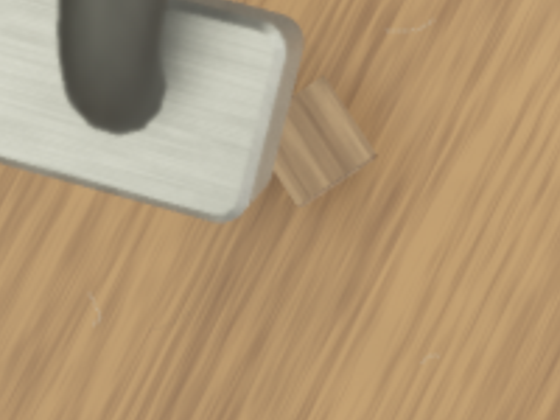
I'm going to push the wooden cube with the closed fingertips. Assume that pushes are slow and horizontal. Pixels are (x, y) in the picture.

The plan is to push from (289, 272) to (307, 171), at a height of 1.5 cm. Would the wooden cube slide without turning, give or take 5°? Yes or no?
Yes
